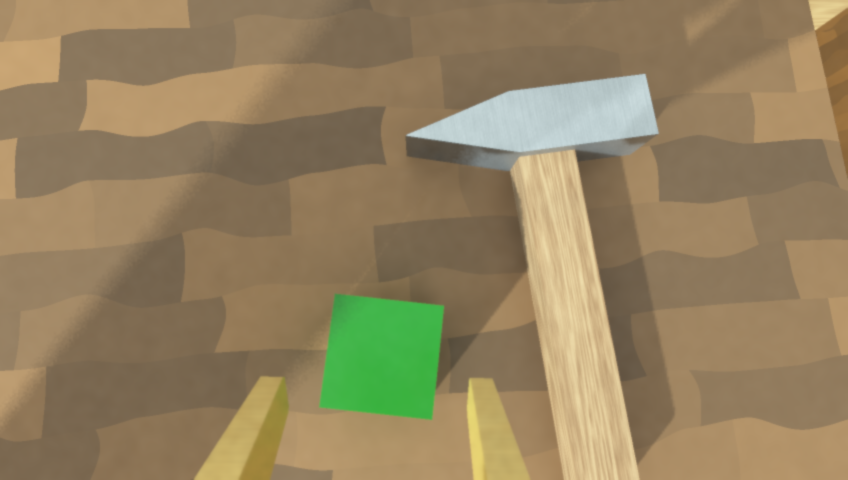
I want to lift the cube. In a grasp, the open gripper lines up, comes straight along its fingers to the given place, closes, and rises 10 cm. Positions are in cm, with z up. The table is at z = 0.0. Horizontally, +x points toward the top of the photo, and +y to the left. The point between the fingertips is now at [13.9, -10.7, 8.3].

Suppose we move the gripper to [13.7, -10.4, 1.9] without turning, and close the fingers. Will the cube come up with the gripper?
Yes.
